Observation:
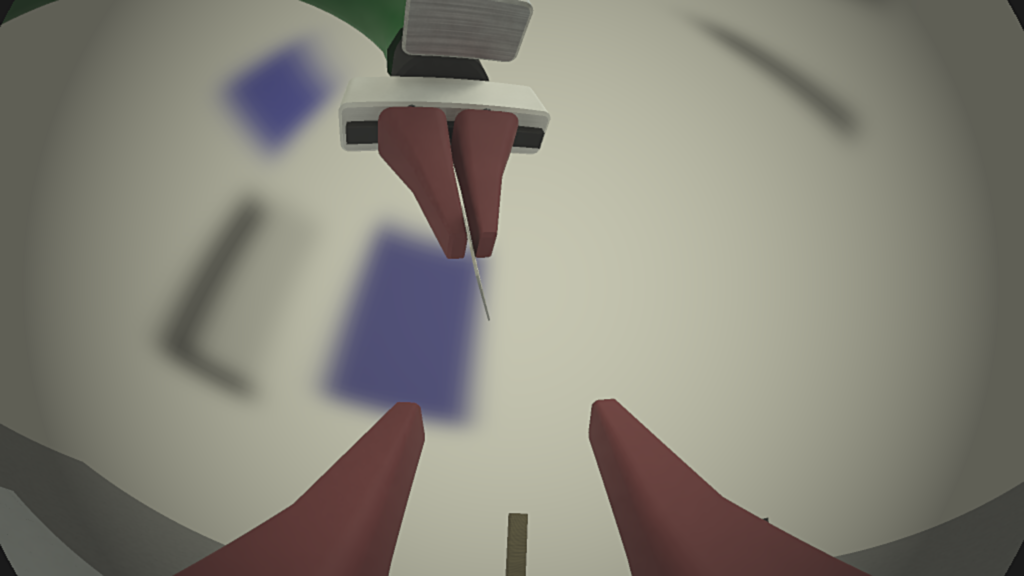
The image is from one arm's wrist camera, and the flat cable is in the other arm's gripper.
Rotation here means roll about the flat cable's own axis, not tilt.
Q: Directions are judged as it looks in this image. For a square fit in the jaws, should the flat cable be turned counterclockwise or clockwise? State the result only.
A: Clockwise
